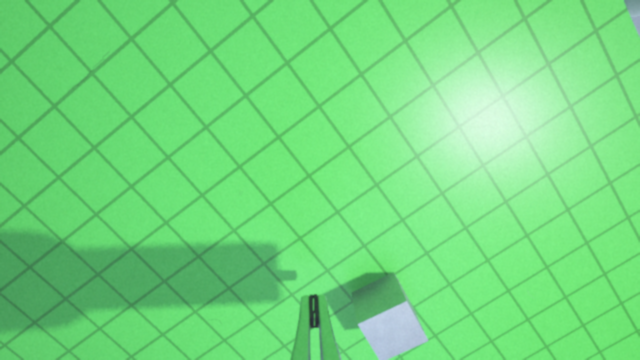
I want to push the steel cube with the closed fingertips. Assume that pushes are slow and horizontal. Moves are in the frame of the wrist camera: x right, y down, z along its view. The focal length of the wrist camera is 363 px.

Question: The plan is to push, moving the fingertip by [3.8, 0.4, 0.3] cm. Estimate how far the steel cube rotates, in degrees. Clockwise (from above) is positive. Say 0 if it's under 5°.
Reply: 20
